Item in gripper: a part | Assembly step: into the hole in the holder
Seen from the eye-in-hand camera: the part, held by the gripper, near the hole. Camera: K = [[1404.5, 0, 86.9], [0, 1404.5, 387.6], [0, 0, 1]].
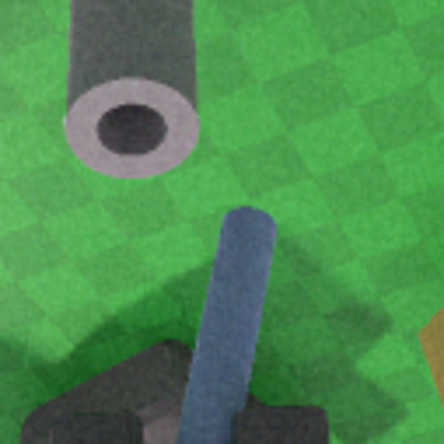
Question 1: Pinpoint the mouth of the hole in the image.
(131, 130)

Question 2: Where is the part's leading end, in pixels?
(249, 225)

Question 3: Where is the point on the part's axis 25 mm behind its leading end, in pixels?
(213, 405)

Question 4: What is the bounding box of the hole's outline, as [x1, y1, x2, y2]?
[96, 103, 167, 156]

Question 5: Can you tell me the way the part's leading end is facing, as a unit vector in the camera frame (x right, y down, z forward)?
[0.21, -0.79, 0.57]

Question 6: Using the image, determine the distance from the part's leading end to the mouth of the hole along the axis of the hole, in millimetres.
3 mm

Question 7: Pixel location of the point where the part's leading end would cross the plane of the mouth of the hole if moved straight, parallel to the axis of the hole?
(247, 204)

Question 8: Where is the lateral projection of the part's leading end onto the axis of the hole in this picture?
(131, 151)

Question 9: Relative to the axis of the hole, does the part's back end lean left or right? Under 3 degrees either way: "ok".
Left

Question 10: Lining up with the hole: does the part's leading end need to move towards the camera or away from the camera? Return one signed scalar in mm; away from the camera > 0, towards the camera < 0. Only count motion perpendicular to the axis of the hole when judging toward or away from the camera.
-12

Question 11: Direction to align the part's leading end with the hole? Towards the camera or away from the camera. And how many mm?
Towards, 12 mm

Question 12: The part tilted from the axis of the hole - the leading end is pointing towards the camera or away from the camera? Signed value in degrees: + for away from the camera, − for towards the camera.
-0.1
